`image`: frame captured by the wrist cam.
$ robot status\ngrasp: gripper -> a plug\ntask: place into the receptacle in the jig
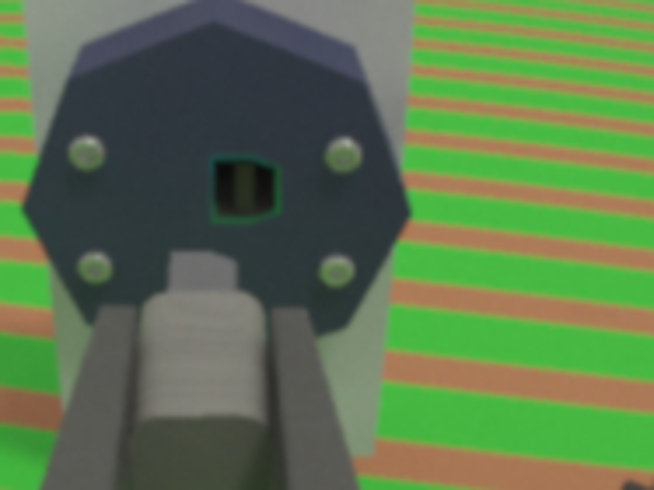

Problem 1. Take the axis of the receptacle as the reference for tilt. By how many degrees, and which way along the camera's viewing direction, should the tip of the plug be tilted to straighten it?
2° toward the camera

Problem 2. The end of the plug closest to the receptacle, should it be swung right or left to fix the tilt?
It should be swung right.

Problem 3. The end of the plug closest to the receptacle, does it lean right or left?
It leans left.

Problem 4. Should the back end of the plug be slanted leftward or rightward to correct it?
It should be slanted leftward.

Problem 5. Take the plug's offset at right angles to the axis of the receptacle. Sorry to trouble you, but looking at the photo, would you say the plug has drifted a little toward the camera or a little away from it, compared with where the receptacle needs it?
away

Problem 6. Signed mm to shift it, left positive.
-4 mm

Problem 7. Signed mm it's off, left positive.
4 mm
